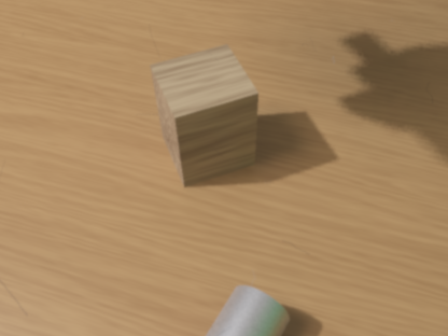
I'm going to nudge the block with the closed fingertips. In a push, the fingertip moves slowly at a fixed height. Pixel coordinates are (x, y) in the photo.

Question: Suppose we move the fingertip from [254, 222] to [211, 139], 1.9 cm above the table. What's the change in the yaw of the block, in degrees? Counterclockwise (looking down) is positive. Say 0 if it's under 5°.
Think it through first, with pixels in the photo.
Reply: In the photo, it goes mostly up.
The center of mass is at [205, 117]. Projected to the push's height, it's at [205, 126].
The push's line passes through the center of mass.
Pushing up, through the center of mass, slides it with almost no turn.
Answer: 0
